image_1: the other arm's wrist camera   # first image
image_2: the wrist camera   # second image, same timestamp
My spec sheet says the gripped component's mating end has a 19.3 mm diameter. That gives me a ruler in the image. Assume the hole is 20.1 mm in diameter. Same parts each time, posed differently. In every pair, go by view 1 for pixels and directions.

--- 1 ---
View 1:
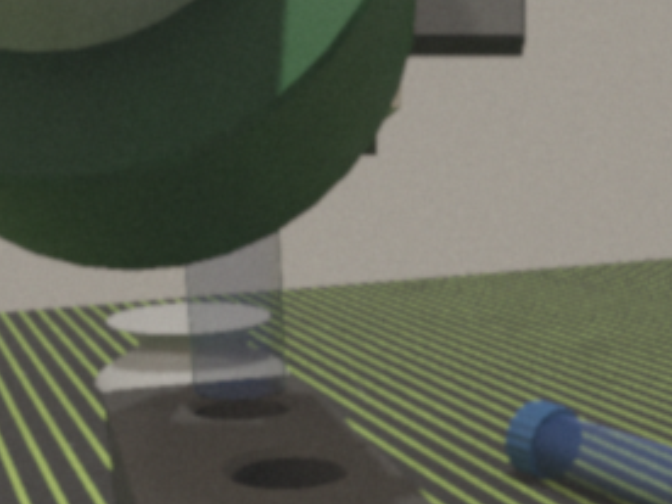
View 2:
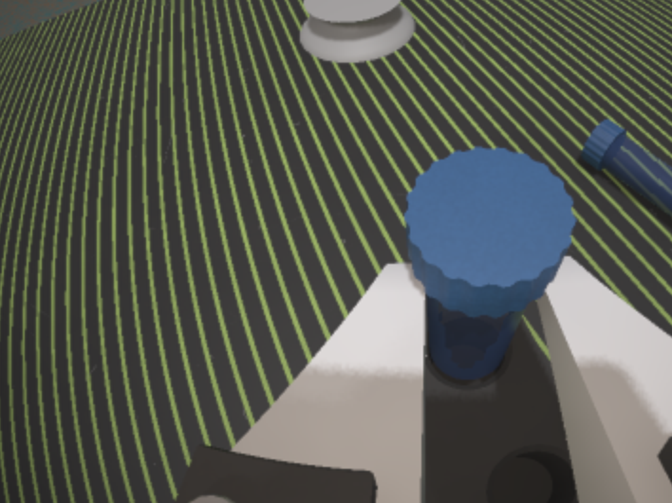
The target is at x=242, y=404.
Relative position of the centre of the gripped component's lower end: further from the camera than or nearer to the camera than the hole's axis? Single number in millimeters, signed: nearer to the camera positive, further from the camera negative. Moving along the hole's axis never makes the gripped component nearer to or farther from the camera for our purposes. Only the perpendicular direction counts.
0
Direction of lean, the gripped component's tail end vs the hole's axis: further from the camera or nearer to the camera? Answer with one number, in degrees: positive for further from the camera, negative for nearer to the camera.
0
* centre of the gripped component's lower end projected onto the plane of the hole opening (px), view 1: x=241, y=404
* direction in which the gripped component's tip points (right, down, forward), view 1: [0.00, 0.94, 0.34]

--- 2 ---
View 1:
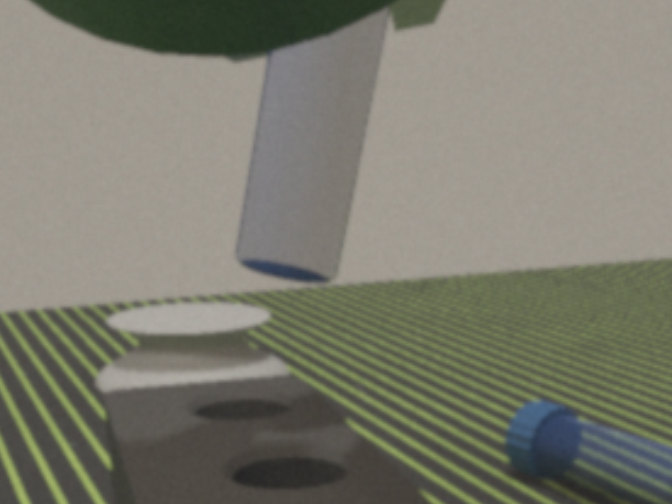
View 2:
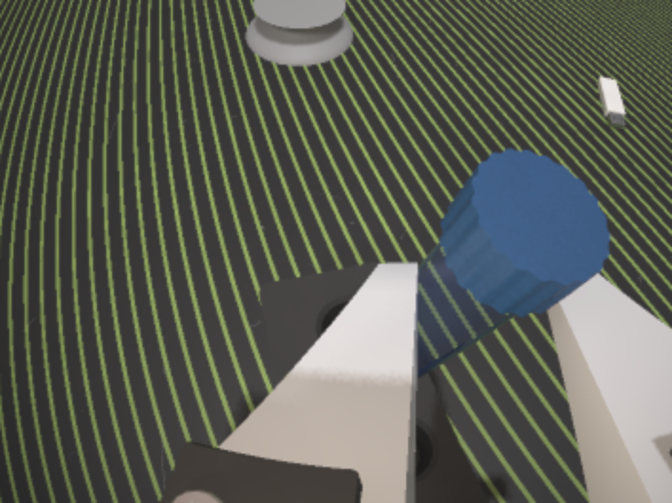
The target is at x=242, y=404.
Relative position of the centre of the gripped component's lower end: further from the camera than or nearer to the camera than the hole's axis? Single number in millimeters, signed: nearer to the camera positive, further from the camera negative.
16
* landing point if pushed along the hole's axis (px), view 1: x=291, y=424
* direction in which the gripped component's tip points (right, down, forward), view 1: [-0.22, 0.92, 0.33]

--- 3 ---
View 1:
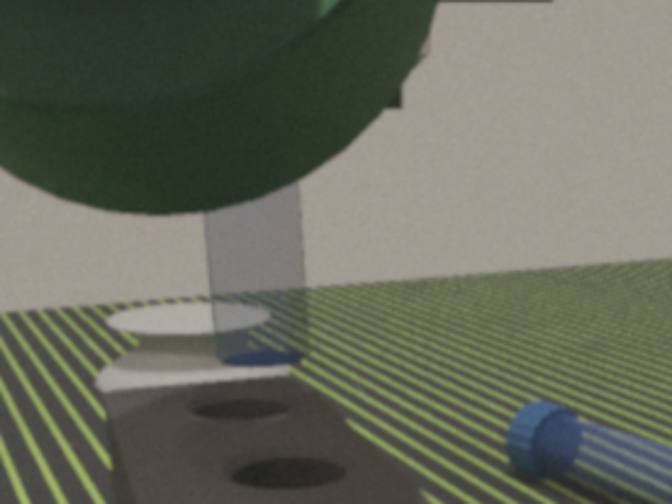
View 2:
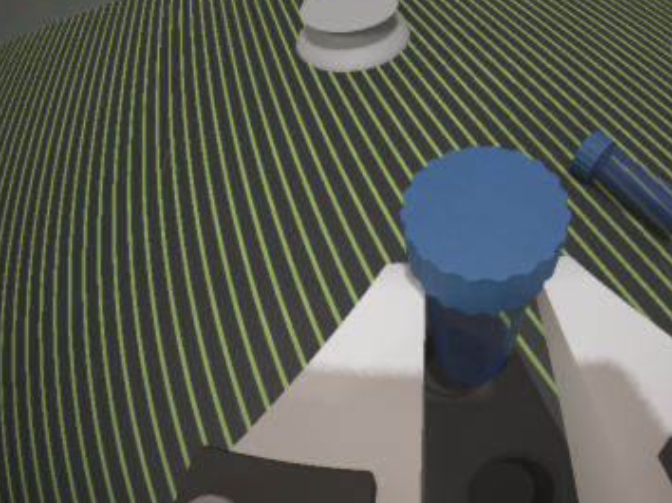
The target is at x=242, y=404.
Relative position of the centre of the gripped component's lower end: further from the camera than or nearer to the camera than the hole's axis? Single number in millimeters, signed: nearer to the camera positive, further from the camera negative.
1
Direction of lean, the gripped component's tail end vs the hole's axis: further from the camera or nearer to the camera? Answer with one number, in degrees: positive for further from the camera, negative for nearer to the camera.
2
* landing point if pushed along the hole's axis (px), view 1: x=265, y=405
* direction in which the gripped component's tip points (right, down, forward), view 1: [0.03, 0.95, 0.32]

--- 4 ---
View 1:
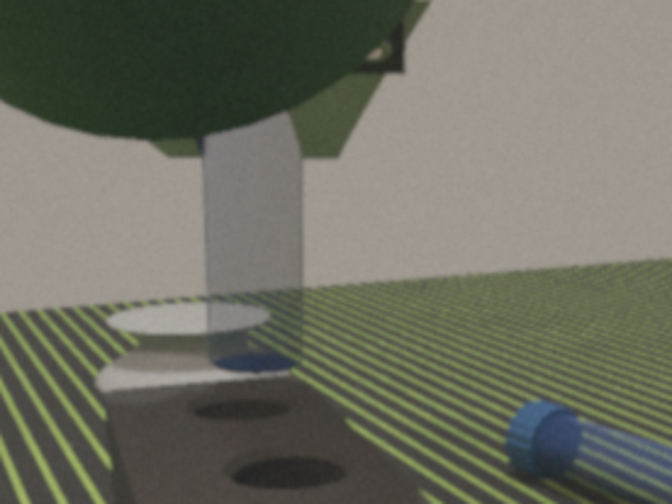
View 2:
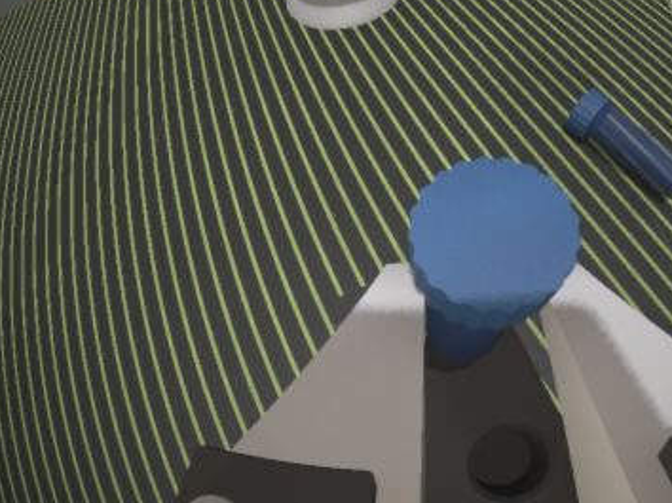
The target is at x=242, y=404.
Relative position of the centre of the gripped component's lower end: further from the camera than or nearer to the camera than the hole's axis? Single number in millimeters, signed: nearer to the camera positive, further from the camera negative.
1
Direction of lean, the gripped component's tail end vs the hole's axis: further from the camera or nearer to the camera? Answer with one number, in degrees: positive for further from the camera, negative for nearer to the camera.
-1
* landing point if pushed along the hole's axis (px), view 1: x=258, y=405
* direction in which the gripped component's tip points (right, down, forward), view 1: [-0.04, 0.94, 0.34]

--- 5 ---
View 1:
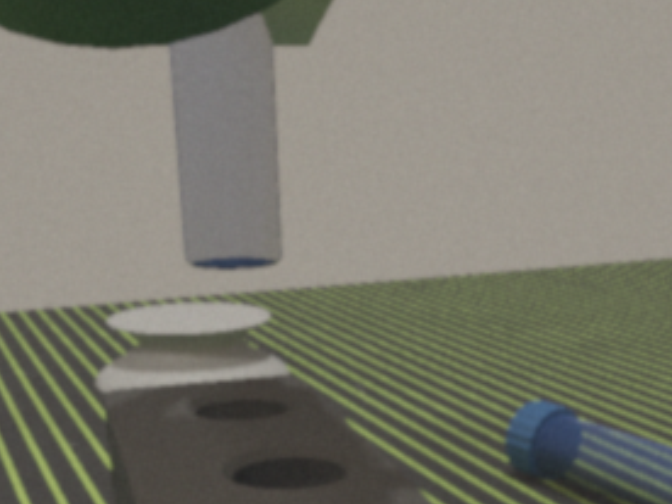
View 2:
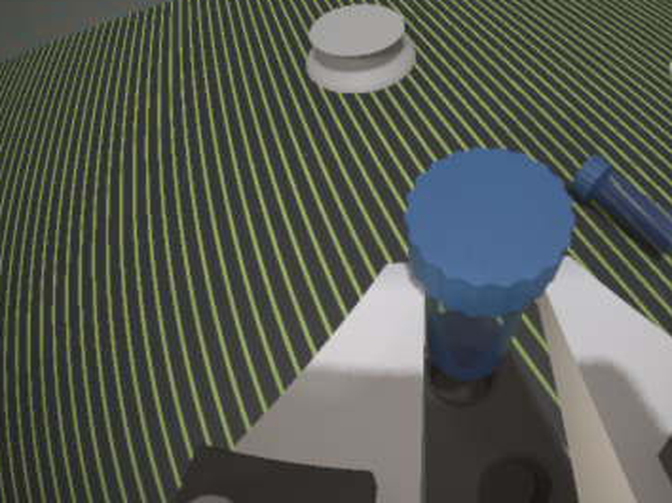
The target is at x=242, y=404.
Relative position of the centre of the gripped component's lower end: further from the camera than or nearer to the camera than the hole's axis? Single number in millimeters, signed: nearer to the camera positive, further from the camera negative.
0
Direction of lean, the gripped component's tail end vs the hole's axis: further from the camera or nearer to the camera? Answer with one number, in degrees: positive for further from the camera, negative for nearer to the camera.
0
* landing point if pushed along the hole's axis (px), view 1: x=242, y=404
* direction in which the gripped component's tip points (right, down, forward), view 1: [0.00, 0.94, 0.34]

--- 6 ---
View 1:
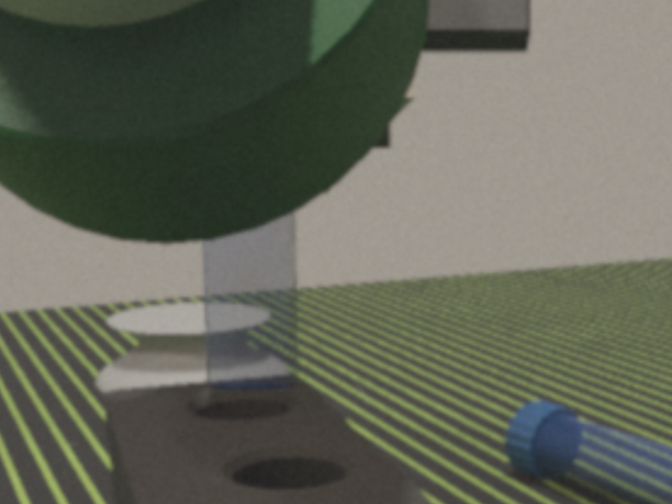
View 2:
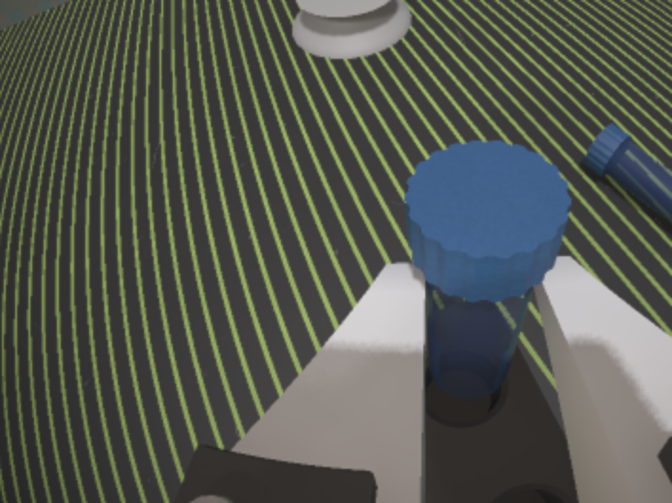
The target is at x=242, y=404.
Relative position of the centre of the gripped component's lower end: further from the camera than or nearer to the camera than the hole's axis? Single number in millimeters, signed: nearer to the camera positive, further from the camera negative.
-4
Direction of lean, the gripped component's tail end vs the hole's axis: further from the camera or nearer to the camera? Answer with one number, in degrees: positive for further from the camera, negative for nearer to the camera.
10
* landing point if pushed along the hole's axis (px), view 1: x=253, y=398
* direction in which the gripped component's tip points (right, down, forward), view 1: [0.00, 0.99, 0.17]
